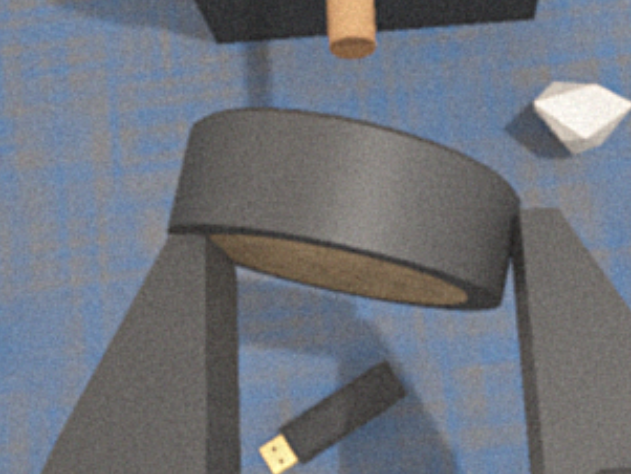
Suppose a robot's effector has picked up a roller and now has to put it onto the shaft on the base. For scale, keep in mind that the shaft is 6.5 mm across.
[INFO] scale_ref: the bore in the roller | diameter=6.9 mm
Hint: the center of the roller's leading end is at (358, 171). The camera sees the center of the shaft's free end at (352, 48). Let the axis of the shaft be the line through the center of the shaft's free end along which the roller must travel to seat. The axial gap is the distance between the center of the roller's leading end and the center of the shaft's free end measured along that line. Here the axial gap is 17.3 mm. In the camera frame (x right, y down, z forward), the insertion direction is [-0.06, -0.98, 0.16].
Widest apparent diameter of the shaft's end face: 47 px
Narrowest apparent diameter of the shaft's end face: 23 px
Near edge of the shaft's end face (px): (352, 36)
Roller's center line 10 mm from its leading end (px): (342, 242)
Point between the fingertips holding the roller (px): (367, 237)
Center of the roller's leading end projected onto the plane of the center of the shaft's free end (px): (351, 53)
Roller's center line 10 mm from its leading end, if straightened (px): (362, 242)
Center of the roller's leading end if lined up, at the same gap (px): (359, 168)
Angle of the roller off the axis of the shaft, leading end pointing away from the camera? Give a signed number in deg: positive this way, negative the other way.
-4
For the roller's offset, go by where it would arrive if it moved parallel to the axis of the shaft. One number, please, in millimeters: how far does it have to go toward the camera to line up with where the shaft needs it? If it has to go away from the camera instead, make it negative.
+1.4 mm
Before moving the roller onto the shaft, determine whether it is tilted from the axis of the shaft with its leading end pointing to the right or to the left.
Right
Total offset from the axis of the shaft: 1.4 mm
